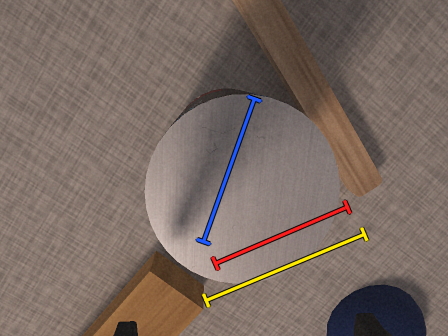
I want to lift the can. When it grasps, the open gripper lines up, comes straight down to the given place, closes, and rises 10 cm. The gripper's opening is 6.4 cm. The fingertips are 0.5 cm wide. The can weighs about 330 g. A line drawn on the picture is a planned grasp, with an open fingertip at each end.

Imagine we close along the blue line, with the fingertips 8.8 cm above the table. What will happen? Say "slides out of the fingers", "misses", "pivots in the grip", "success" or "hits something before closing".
hits something before closing
